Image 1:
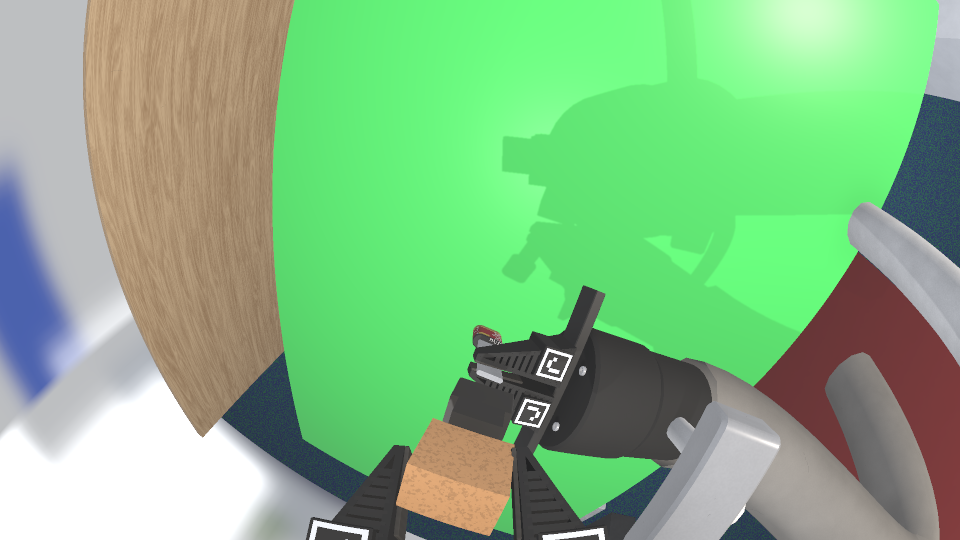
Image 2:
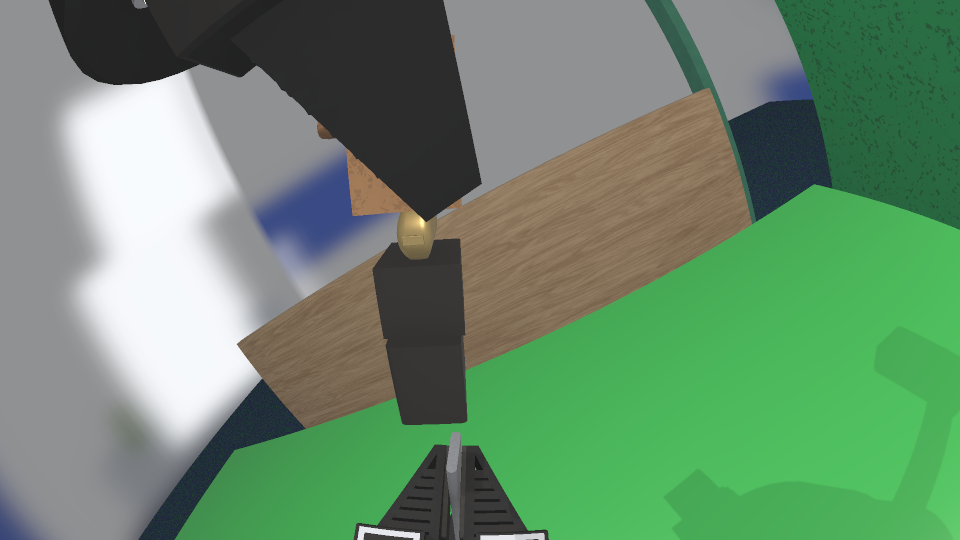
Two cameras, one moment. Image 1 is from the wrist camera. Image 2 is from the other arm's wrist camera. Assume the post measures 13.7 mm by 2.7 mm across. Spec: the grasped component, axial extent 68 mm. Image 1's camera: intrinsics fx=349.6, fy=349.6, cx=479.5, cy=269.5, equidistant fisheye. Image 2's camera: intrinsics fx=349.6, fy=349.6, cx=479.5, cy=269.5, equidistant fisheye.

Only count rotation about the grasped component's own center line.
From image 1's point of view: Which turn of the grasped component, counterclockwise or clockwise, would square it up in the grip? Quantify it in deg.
18° counterclockwise

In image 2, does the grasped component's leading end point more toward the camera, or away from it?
away
